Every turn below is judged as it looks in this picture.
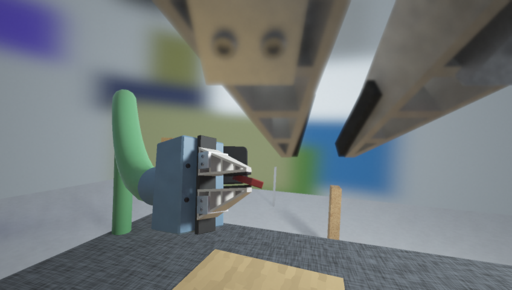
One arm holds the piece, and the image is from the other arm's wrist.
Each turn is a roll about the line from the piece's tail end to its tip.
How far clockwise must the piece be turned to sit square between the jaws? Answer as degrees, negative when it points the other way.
-18.4
